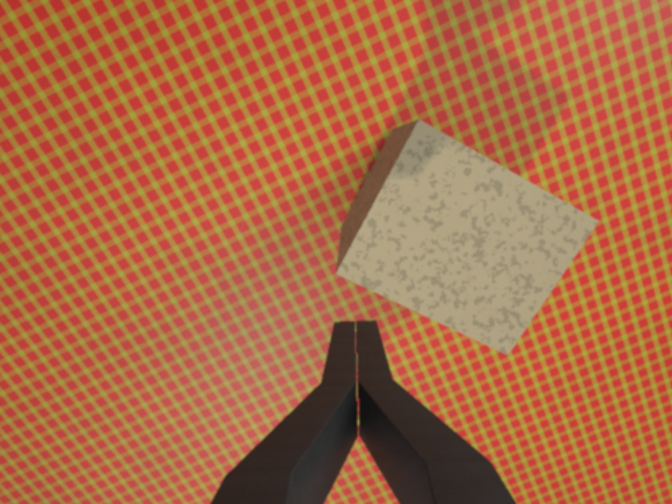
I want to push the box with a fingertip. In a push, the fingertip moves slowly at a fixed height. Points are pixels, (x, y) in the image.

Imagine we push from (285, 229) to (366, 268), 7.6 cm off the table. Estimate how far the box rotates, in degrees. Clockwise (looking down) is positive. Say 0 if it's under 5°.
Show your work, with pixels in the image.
In the image, it goes mostly right.
The center of mass is at (441, 225). Projected to the push's height, it's at (457, 239).
The push's line passes below the center of mass.
Pushing right, below the center of mass, turns it counterclockwise.
Answer: -14
